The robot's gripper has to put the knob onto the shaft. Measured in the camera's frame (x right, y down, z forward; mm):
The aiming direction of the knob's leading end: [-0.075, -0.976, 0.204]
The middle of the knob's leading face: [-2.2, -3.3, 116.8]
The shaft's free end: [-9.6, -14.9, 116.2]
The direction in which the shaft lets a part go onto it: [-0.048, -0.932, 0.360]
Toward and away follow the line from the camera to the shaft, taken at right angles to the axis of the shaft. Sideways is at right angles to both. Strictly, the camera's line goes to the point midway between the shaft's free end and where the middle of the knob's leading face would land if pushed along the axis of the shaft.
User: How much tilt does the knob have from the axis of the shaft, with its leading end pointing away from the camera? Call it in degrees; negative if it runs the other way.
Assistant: -9

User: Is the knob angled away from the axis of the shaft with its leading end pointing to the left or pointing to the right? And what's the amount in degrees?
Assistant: 2° left

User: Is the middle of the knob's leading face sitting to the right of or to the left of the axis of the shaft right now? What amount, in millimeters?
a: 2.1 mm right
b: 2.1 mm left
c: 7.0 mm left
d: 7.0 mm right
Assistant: d

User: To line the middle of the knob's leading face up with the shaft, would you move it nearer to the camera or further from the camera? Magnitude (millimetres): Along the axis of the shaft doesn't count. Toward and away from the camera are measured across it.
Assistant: 4.5 mm nearer
